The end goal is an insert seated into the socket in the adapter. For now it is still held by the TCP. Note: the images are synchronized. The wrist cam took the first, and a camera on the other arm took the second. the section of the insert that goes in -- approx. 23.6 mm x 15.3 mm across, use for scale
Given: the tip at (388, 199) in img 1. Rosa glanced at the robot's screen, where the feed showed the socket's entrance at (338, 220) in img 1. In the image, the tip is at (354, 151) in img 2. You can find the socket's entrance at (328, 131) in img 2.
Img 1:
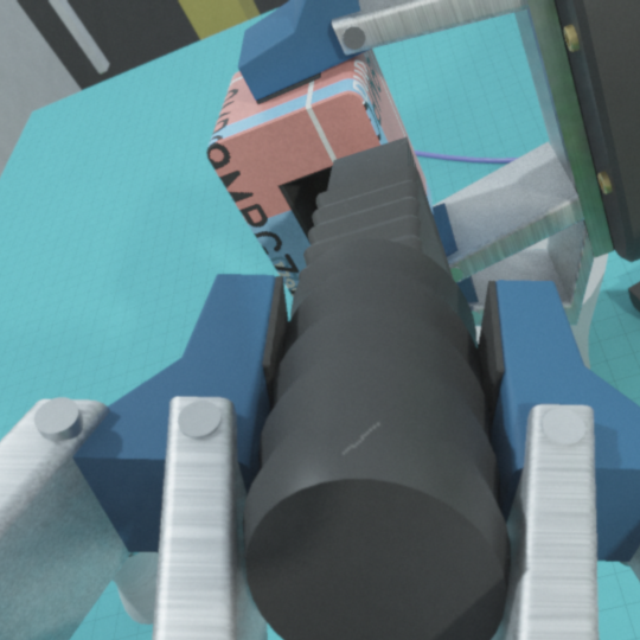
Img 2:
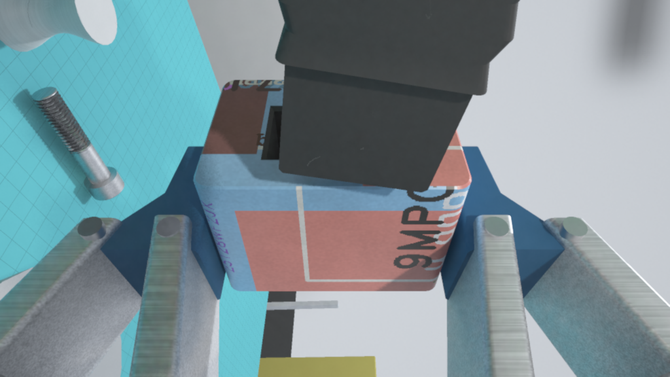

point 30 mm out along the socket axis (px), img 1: (332, 305)
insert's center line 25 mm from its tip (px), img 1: (387, 254)
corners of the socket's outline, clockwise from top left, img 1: (282, 187), (349, 163), (391, 250), (329, 271)
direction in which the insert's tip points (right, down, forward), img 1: [0.01, -0.55, 0.84]
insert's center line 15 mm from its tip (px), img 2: (372, 76)
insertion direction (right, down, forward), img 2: [0.00, 0.68, 0.73]
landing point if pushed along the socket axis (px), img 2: (352, 178)
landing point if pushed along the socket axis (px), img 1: (388, 182)
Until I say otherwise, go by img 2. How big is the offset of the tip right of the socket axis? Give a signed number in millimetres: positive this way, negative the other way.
4.8
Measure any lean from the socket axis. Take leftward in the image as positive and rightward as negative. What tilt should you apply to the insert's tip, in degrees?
-8°
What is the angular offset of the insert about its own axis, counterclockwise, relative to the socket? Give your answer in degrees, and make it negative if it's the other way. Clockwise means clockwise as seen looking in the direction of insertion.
-3
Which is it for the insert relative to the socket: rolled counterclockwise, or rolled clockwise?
clockwise
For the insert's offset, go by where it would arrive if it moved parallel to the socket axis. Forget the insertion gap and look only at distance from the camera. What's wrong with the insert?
Too close to the camera.
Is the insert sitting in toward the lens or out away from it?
in
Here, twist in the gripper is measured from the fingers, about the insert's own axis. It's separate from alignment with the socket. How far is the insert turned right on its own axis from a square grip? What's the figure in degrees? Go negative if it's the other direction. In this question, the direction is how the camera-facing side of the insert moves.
19
